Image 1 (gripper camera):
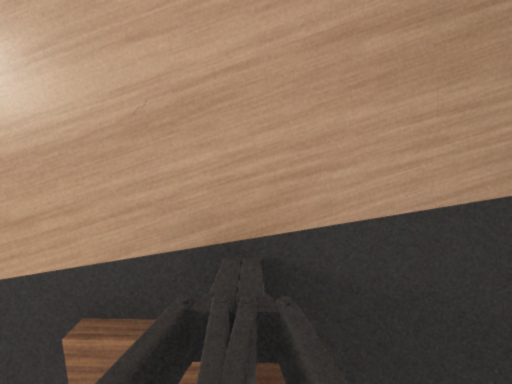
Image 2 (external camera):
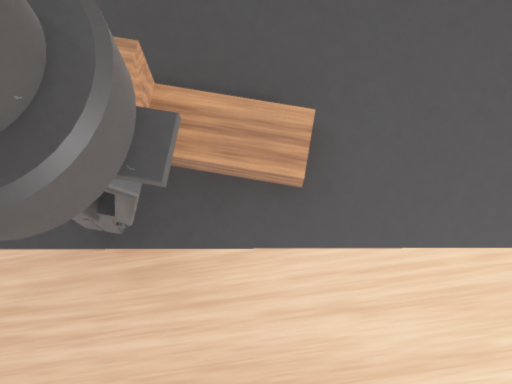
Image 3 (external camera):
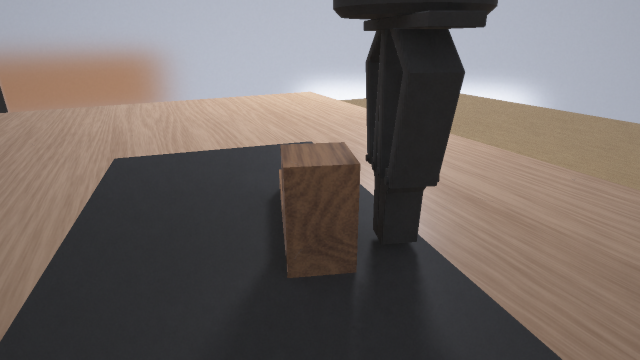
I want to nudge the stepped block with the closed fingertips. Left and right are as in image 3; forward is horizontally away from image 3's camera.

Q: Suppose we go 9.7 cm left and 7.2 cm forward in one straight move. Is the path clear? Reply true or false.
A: false
